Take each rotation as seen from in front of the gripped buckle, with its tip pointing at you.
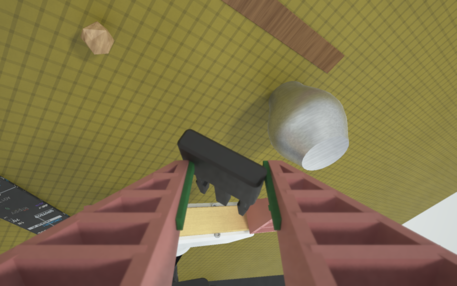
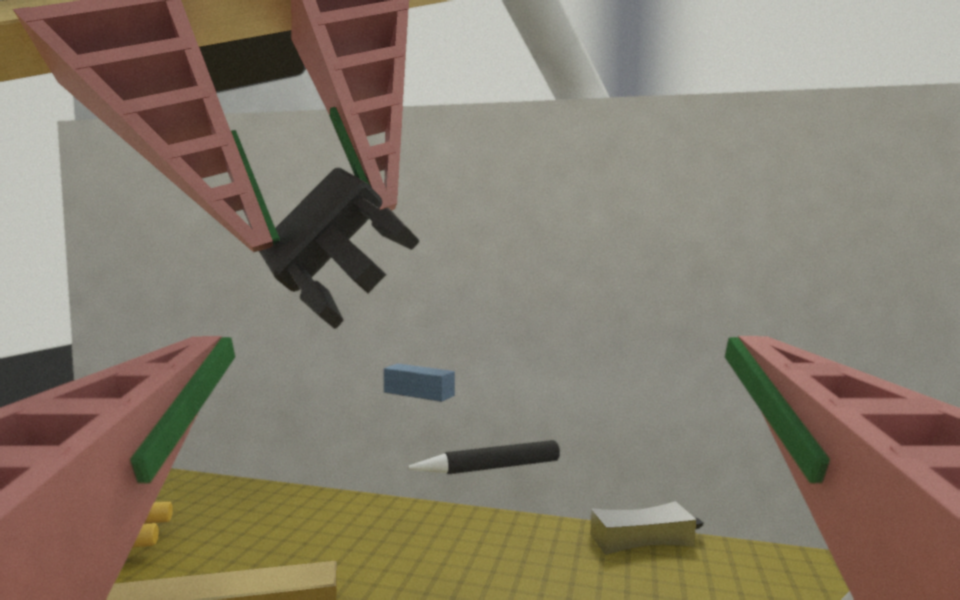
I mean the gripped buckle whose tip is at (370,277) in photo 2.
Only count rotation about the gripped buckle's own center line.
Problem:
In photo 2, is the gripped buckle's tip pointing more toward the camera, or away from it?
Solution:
Toward

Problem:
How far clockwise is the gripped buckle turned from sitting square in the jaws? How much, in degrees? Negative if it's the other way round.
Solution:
-30

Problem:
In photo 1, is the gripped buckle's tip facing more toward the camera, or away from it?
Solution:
Away

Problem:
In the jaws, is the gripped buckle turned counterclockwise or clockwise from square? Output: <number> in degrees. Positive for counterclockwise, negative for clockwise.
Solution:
30
